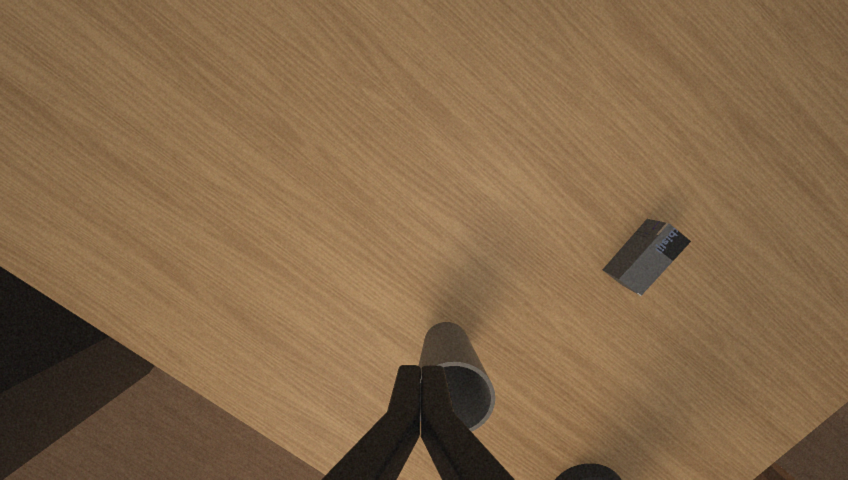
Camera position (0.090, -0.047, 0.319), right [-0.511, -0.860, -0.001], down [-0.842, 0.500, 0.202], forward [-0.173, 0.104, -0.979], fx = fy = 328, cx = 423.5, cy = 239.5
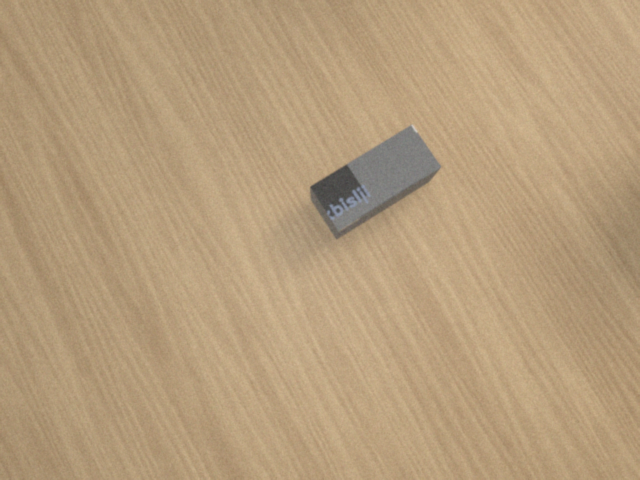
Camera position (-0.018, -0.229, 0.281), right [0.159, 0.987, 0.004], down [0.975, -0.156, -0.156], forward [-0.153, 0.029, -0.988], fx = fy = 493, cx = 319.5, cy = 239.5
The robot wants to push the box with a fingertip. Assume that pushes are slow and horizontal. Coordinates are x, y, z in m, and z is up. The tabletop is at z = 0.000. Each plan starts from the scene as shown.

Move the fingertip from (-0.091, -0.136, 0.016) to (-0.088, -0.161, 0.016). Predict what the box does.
It slides along with almost no turn.

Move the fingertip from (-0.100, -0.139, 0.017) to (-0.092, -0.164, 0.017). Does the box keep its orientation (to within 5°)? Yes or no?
Yes

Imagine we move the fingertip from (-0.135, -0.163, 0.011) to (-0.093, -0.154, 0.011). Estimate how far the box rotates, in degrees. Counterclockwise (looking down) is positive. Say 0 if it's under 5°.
-26

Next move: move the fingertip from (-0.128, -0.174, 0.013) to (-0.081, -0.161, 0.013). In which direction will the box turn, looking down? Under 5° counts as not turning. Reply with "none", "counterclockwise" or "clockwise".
clockwise

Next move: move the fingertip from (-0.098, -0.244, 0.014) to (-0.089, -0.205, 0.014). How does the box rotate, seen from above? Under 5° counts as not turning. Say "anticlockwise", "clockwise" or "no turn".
anticlockwise
